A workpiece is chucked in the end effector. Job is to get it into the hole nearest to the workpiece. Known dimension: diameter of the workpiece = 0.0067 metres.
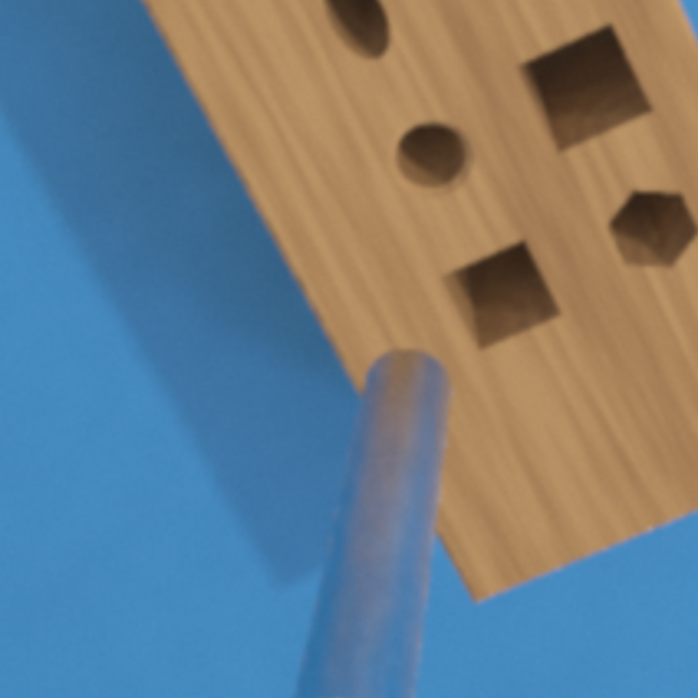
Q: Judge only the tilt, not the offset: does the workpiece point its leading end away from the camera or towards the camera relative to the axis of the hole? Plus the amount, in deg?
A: 1° away
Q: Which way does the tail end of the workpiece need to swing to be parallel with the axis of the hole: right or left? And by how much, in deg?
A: 7° right
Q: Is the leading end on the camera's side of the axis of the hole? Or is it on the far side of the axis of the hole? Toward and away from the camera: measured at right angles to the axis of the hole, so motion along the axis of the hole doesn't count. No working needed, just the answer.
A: Far side
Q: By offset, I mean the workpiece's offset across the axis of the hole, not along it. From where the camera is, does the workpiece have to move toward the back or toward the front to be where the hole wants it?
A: front
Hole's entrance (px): (430, 158)
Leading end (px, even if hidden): (409, 383)
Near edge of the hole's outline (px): (427, 125)
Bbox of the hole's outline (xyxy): [395, 125, 466, 191]
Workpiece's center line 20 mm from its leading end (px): (380, 549)
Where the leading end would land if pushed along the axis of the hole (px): (397, 196)
